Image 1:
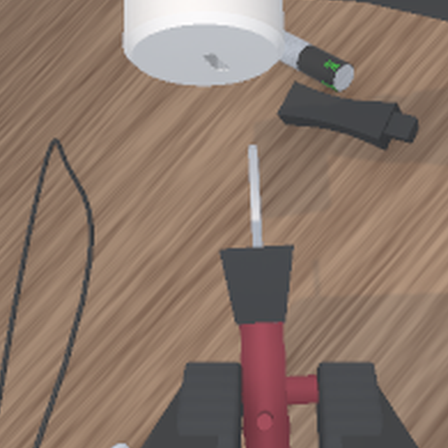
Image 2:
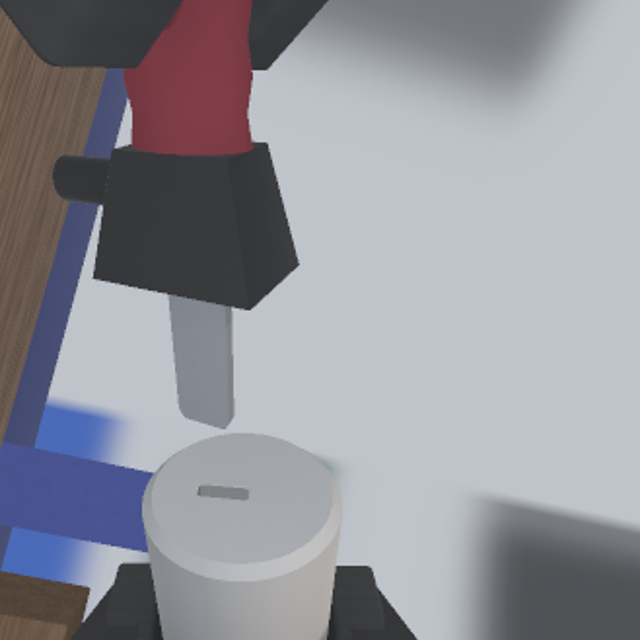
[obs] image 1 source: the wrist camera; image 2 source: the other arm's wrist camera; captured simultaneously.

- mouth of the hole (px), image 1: [215, 62]
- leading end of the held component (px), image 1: [253, 149]
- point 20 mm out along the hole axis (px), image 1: [219, 176]
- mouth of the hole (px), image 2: [223, 491]
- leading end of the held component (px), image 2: [206, 420]
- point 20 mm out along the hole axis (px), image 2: [216, 362]
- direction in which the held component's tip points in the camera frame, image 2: [0.02, 0.83, 0.56]
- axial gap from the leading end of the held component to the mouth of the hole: 16.3 mm
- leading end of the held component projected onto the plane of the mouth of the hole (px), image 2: [213, 525]
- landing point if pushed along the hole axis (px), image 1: [248, 56]

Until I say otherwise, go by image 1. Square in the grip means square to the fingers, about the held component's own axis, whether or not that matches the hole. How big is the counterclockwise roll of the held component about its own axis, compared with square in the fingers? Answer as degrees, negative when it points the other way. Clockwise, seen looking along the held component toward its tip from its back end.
0

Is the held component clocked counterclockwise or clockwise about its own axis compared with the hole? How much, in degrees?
clockwise, 18°

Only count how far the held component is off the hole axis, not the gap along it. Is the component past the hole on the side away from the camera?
No

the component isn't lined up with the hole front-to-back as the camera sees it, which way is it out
forward, toward the camera

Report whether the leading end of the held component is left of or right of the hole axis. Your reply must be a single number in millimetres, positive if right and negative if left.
5.6
